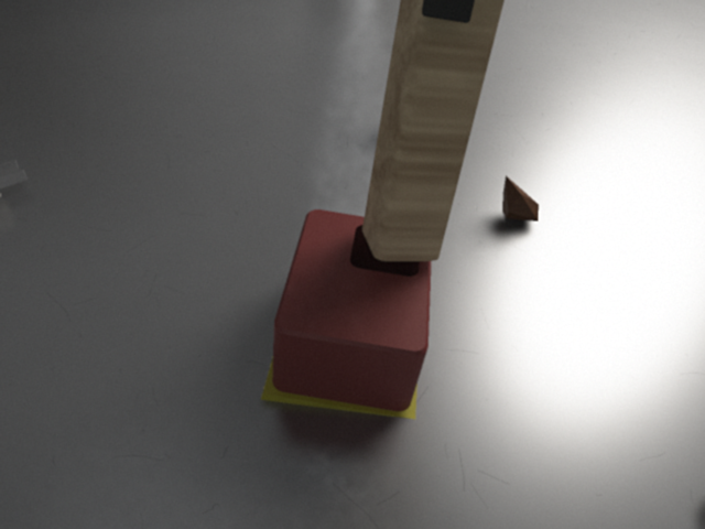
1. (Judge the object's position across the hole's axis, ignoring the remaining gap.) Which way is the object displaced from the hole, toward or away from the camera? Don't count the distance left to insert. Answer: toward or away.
away
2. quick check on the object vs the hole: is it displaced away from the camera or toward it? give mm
away from the camera, 2.4 mm
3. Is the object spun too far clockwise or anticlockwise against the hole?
anticlockwise
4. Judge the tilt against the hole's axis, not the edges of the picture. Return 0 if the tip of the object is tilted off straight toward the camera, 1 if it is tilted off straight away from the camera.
0
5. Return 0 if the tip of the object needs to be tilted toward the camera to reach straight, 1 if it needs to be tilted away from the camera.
1
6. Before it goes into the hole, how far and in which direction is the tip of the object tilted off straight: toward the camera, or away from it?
10° toward the camera
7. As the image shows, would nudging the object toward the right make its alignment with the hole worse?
Yes
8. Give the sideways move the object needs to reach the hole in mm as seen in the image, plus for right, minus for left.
-5.1 mm
